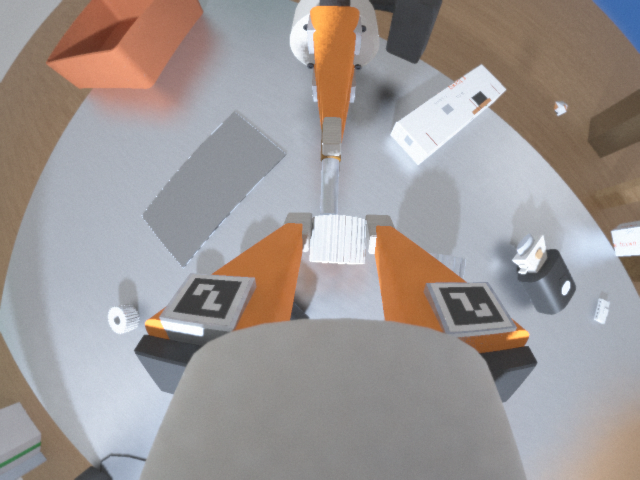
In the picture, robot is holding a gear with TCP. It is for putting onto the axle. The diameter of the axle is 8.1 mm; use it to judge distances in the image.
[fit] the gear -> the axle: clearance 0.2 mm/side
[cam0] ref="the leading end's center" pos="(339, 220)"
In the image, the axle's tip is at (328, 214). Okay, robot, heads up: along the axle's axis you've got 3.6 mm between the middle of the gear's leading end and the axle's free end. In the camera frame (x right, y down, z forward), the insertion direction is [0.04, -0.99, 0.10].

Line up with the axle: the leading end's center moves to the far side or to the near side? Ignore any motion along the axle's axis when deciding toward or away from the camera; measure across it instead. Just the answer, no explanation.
Far side
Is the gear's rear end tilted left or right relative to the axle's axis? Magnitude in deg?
Left, 1°
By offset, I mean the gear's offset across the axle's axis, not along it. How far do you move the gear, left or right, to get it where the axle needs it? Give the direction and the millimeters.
4.8 mm left
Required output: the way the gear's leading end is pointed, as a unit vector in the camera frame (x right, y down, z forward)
[0.06, -0.99, 0.10]
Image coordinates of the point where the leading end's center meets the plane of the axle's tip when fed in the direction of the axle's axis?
(339, 212)
